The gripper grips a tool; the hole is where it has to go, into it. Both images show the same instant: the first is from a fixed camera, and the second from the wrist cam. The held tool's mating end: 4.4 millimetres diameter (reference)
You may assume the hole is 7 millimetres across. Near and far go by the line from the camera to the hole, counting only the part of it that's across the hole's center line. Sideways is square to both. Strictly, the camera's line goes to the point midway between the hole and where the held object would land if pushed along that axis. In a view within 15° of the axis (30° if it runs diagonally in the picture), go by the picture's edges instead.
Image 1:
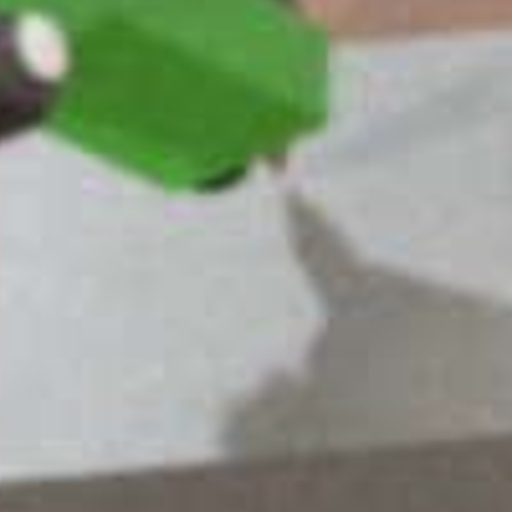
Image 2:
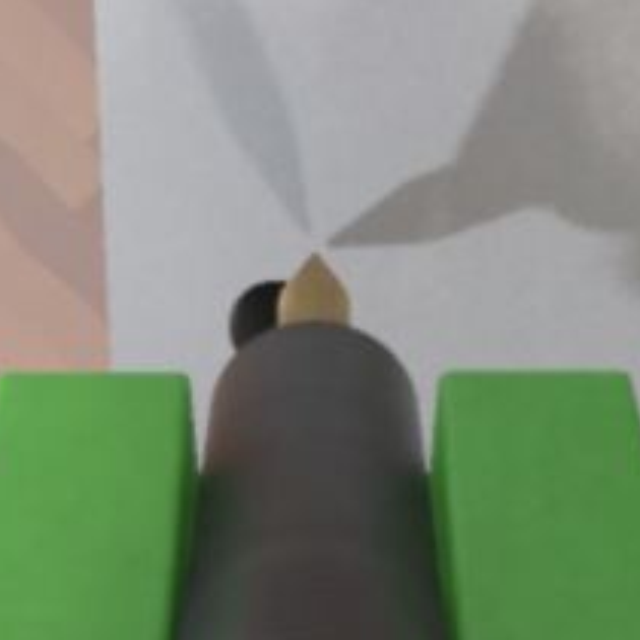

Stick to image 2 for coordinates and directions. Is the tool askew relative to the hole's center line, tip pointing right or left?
Left
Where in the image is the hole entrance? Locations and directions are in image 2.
x=278, y=330
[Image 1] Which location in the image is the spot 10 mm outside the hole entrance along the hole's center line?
x=197, y=83
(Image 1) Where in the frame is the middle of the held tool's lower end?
x=280, y=172
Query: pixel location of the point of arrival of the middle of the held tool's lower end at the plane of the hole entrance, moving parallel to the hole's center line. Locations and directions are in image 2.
x=317, y=250
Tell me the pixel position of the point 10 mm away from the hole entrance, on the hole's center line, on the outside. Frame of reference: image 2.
x=247, y=405
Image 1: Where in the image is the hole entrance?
x=213, y=162
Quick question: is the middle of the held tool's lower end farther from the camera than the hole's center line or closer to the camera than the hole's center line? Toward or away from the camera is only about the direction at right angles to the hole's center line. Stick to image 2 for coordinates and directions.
Closer
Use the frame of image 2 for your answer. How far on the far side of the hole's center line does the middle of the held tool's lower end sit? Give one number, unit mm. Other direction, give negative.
-6.3
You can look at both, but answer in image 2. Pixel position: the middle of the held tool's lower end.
x=314, y=257
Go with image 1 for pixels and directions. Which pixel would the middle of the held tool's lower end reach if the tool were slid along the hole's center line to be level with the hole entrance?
x=281, y=181
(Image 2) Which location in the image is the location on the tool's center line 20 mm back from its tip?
x=314, y=430
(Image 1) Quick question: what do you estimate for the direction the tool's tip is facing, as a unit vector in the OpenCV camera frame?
[0.07, 0.54, 0.84]
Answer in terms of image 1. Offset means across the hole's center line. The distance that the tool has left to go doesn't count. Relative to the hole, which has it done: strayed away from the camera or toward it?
toward
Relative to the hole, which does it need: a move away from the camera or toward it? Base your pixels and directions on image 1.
away
